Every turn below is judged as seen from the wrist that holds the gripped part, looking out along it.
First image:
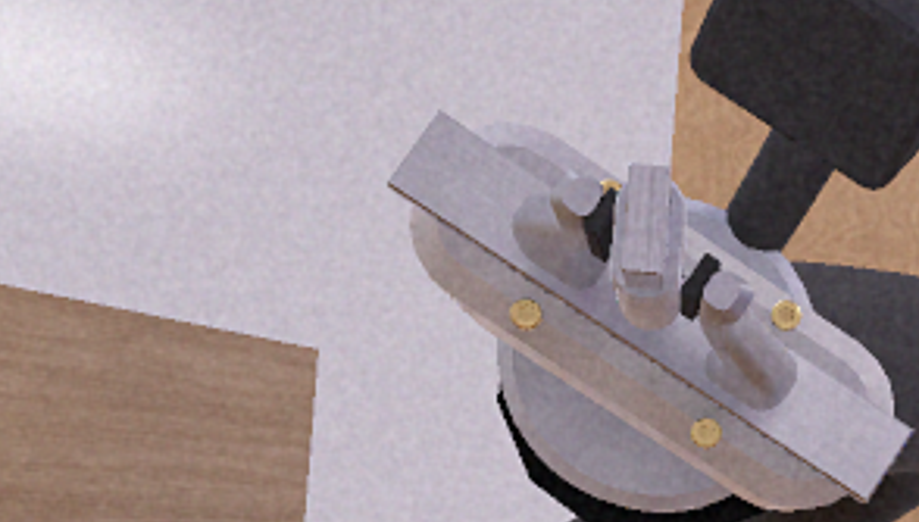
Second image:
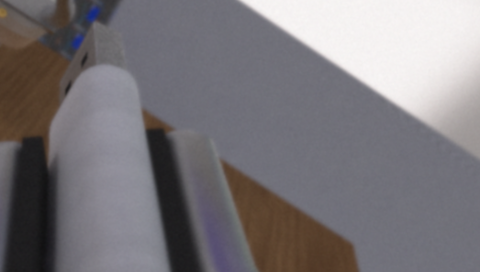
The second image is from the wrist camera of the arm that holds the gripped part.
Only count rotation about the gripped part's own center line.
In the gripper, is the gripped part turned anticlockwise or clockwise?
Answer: Clockwise
